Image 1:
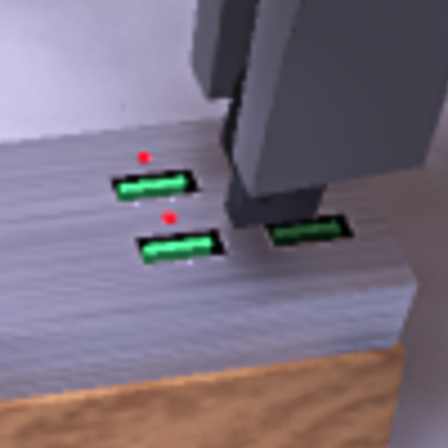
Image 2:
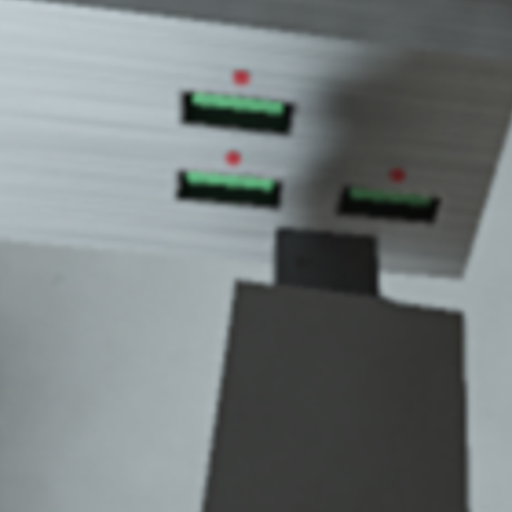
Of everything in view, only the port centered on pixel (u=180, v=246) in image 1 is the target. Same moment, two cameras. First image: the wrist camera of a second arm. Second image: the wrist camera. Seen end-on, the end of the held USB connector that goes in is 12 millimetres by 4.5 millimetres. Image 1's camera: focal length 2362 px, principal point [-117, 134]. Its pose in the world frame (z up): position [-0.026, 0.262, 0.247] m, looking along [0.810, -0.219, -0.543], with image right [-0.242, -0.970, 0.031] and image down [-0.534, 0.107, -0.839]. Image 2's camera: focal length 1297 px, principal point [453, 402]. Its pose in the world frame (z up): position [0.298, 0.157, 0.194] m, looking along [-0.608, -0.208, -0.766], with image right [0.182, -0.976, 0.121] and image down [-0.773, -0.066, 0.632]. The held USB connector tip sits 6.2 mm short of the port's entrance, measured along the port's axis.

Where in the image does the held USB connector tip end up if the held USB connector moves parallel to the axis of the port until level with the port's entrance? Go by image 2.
[324, 206]

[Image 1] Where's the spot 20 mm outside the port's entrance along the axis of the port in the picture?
[207, 146]

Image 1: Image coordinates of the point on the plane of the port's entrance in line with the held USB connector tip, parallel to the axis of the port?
[260, 242]

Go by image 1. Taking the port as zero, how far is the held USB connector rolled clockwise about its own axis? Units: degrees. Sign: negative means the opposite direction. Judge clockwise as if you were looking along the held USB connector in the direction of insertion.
0

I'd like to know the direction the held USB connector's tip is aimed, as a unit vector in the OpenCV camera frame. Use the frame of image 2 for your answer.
[-0.08, -0.79, 0.61]

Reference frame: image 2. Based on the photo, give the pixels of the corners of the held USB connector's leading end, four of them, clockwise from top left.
[275, 224], [378, 234], [372, 260], [271, 251]

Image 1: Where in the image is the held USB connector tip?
[269, 212]

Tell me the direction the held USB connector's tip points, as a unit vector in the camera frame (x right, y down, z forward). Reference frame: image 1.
[-0.09, 0.69, 0.72]

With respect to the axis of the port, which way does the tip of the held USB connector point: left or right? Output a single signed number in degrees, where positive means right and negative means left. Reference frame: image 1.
0

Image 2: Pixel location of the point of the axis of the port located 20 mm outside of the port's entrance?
[224, 318]

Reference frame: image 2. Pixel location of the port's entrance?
[229, 190]

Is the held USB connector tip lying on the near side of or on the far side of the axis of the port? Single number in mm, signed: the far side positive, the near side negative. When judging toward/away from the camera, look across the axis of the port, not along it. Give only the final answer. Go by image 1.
+4.8

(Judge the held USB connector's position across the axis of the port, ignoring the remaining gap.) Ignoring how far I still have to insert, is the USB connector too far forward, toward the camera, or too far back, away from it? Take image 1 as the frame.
It's too far back.

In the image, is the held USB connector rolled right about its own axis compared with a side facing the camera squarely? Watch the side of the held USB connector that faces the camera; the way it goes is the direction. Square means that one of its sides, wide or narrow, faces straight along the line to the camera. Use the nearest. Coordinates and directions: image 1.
yes

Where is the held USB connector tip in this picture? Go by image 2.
[325, 242]
